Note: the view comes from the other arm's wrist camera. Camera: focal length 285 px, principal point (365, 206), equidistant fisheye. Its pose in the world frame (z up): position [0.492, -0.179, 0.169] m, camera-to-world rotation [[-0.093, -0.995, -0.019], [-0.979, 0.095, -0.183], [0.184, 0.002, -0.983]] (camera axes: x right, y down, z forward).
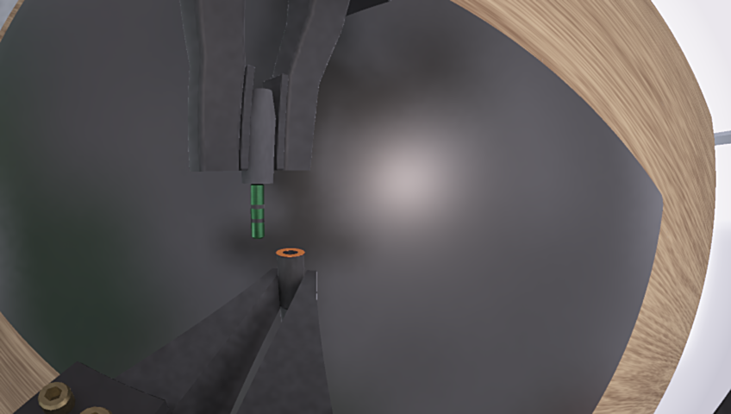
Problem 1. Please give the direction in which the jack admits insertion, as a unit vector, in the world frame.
[-0.99, 0.10, -0.13]

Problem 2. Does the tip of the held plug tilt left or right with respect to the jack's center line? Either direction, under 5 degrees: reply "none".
none

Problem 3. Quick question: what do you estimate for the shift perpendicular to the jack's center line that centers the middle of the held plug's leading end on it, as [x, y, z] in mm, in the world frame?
[-0.5, -8.1, -2.5]

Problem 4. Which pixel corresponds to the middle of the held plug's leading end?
(258, 237)

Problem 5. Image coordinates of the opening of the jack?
(290, 252)

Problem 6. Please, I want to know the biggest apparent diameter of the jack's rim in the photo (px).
16 px

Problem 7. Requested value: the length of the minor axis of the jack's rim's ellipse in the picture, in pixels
5 px

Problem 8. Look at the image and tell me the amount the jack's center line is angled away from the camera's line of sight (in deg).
73 degrees

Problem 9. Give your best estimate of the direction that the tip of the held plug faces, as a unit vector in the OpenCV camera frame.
[-0.04, 0.99, 0.13]

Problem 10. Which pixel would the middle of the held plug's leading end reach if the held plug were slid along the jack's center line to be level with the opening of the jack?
(259, 254)

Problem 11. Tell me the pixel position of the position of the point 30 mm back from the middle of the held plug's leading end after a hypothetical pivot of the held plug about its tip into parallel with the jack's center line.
(259, 118)
